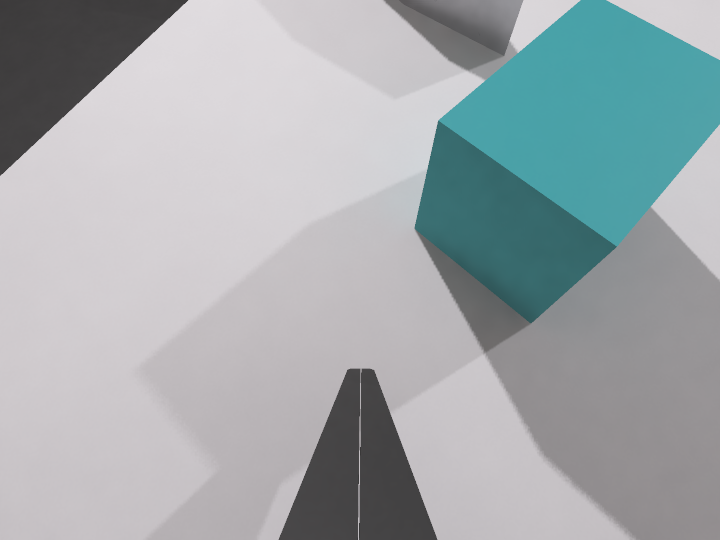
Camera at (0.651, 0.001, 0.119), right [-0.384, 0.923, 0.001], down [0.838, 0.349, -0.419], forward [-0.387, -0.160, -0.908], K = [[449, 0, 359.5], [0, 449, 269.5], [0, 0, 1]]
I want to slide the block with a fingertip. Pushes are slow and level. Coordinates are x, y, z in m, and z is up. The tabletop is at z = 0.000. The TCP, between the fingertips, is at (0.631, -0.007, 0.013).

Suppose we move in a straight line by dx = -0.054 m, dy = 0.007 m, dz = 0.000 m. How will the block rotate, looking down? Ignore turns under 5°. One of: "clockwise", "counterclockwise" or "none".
clockwise

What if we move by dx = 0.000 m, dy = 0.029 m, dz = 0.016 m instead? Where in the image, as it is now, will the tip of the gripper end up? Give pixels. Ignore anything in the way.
(499, 415)
